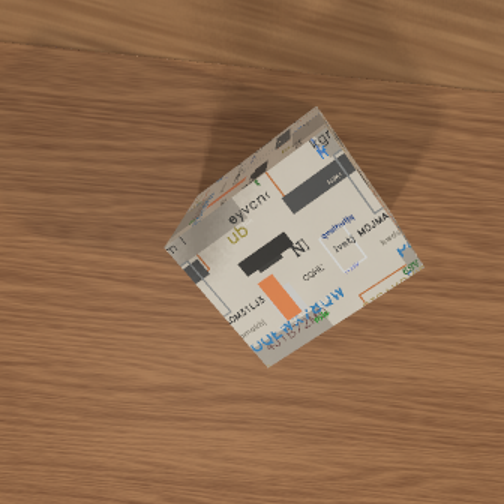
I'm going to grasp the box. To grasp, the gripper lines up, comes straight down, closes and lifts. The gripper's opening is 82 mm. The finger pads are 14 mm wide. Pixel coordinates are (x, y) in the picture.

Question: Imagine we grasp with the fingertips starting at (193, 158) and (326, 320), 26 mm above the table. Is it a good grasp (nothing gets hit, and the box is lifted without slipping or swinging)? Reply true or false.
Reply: true
